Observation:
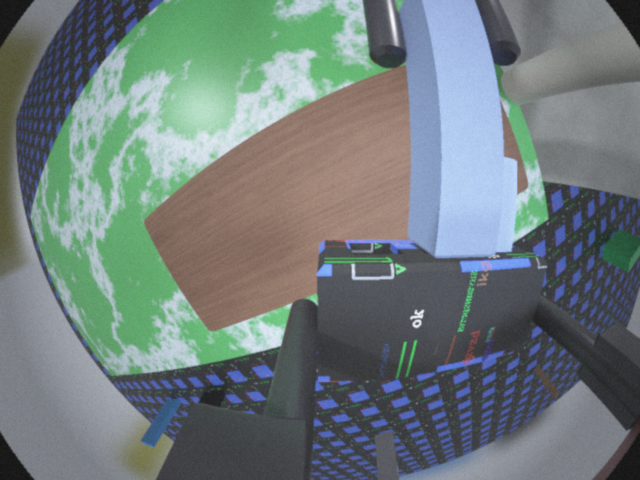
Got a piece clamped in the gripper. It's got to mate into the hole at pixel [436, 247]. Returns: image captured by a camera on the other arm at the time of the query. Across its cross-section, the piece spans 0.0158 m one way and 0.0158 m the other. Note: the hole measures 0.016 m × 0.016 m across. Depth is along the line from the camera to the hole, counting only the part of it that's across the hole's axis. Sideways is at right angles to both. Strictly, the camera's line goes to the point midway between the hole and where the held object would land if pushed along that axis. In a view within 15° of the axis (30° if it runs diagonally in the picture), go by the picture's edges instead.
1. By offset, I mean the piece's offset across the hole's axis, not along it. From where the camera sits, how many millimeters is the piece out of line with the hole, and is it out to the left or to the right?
3.7 mm, to the right

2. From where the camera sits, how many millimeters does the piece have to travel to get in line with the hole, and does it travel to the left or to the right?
3.7 mm, to the left

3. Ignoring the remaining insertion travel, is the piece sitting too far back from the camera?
No.

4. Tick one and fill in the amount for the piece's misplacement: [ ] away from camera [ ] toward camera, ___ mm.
Toward camera, 29.4 mm

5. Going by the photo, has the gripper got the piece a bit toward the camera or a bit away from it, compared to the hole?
A bit toward the camera, 29.4 mm.
